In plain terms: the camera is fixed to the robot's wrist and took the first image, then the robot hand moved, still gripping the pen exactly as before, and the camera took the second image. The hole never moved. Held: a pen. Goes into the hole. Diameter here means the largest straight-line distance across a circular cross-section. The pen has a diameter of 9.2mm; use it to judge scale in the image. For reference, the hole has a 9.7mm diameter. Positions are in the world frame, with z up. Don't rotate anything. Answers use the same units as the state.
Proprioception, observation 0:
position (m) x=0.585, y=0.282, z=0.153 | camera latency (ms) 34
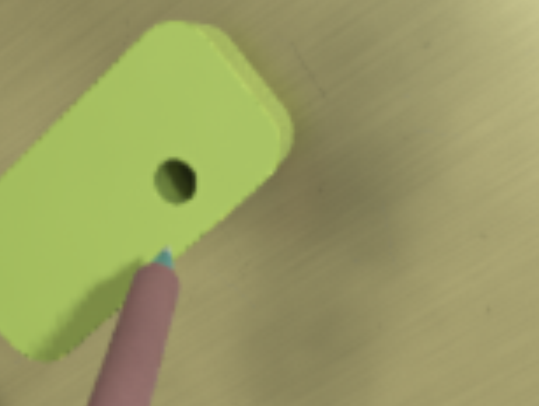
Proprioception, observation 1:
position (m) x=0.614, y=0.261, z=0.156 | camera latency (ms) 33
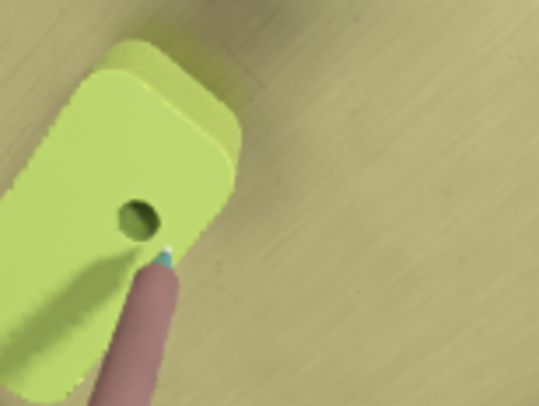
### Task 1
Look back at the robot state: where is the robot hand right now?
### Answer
x=0.614, y=0.261, z=0.156
